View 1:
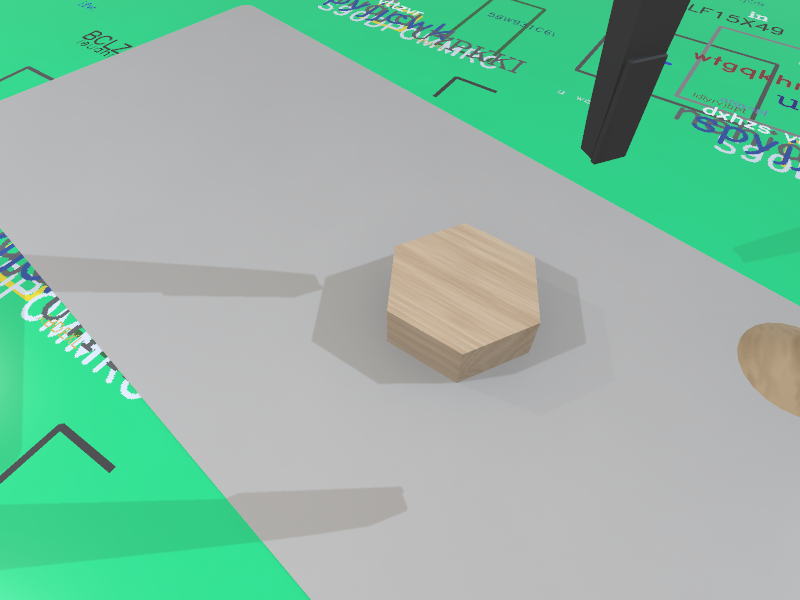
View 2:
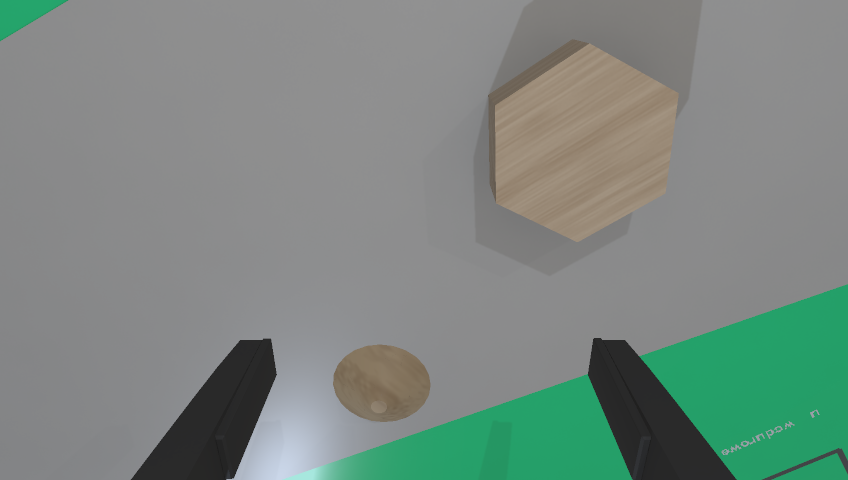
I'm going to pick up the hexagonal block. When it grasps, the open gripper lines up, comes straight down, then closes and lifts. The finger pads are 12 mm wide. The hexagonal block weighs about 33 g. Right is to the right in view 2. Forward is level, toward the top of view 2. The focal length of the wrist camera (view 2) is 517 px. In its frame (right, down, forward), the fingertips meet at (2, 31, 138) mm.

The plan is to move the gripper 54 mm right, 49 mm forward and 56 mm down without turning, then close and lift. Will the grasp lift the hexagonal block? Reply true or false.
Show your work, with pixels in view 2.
Open fingertips: (469, 128) and (729, 127)
Their height above the table: 15 mm
Way in: clear.
The fingers overlap it by 5 mm from their tips.
Width at the pads: 55 mm
Once gripped, the pads press on it head-on.
Weight: about 33 g
Center of mass: (574, 143), 6 mm horizontally from the middle of where it's gripped
The pads can hold that.
Answer: true
